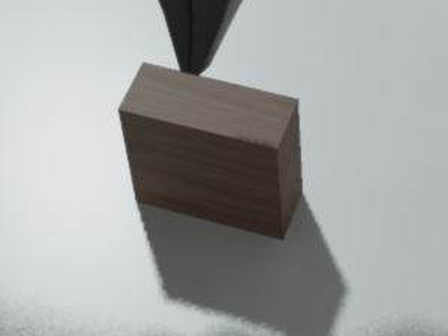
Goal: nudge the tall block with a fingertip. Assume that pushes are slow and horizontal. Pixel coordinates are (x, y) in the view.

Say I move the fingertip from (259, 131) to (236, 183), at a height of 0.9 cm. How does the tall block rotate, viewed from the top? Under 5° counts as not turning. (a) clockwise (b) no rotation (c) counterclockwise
a
